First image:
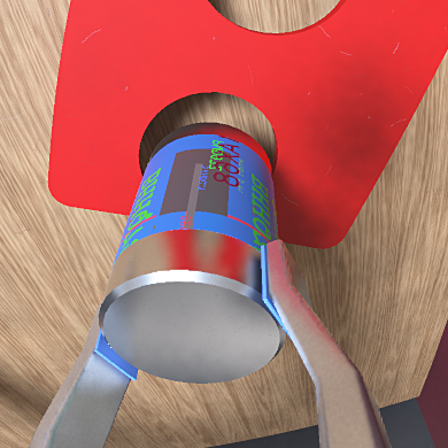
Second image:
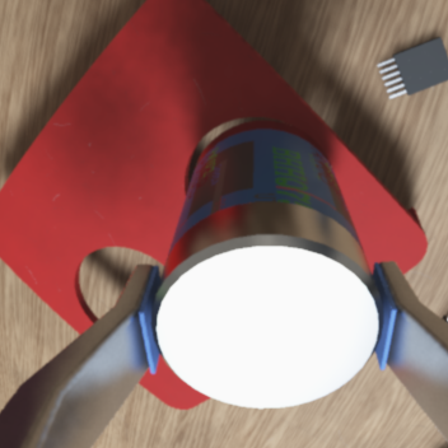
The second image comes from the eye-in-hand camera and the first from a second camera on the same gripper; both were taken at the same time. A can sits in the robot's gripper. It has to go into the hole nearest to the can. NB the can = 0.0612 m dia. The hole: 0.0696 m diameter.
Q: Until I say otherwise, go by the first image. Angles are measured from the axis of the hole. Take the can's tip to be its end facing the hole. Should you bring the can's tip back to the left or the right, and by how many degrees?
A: The left, 8°
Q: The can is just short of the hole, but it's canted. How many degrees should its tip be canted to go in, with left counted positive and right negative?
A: +8°
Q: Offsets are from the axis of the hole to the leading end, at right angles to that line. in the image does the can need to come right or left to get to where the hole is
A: right
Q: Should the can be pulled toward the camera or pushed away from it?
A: pulled
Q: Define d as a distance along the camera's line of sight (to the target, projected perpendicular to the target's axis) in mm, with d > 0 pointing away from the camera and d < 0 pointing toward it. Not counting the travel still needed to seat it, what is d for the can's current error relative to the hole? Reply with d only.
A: 6.5
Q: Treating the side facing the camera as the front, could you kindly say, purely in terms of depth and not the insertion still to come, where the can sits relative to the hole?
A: Behind it
